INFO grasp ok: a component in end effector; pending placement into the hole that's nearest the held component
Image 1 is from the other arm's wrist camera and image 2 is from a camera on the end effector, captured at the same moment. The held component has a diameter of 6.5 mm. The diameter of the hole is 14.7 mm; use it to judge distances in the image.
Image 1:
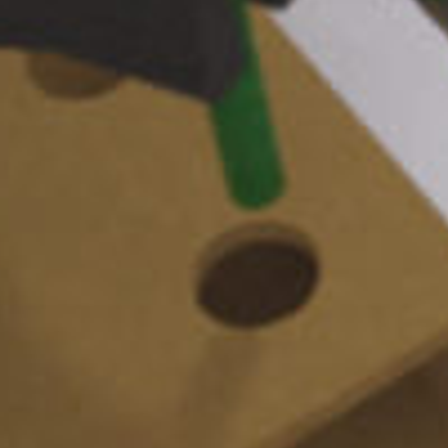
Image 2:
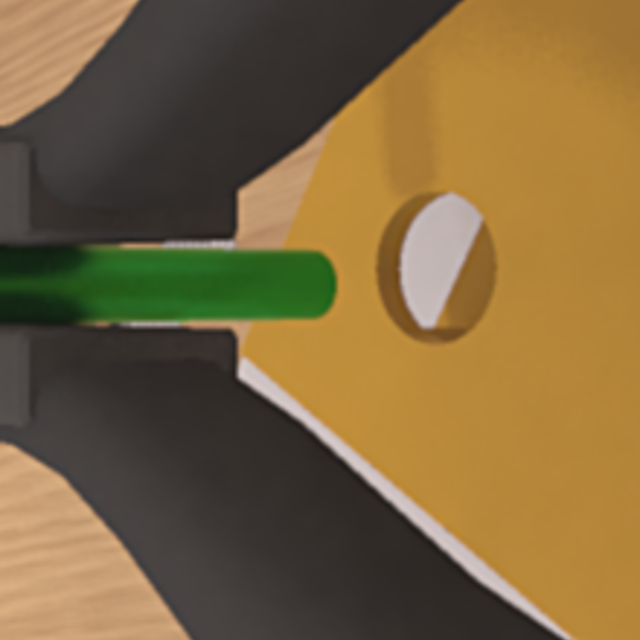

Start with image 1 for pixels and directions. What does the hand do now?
It's lined up and straight, so slide it straight in.
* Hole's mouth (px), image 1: (256, 273)
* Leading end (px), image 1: (256, 185)
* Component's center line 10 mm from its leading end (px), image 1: (243, 127)
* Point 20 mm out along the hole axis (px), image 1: (228, 162)
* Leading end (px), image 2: (311, 284)
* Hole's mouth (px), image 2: (434, 268)
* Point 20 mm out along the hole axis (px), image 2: (284, 266)
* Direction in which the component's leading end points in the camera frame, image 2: [0.83, 0.00, 0.56]
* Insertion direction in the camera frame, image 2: [0.83, 0.00, 0.56]
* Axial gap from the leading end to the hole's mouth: 14.8 mm
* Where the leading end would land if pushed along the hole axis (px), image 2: (420, 284)
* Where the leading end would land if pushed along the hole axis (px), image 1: (276, 267)
